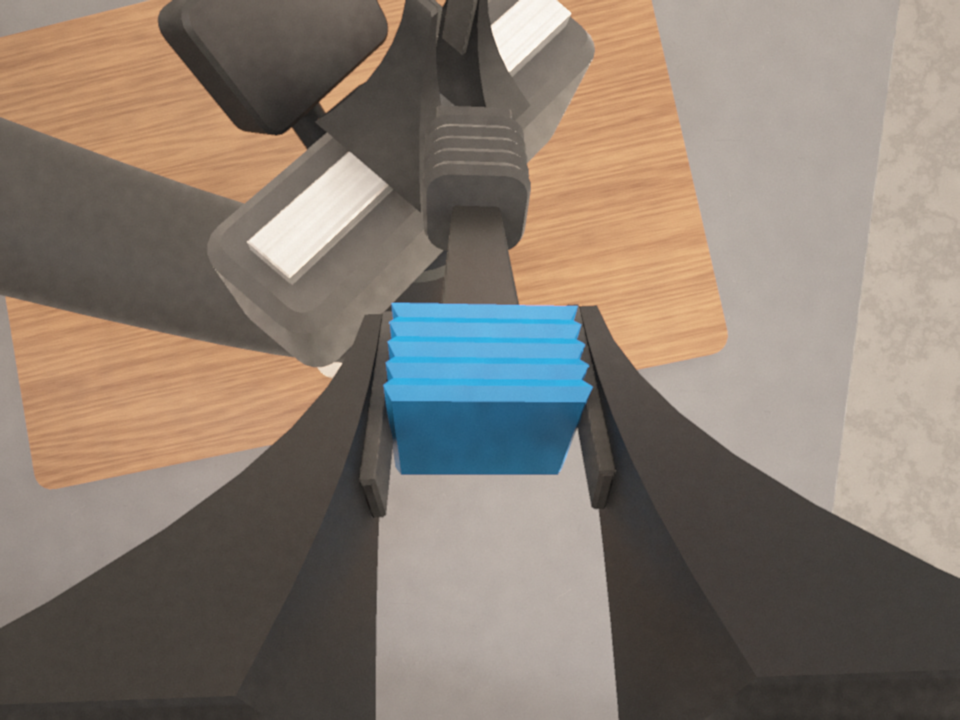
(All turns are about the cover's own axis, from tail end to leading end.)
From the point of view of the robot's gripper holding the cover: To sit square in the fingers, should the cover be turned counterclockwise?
Yes
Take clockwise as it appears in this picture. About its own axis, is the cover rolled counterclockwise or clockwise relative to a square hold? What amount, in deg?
Clockwise, 5 degrees
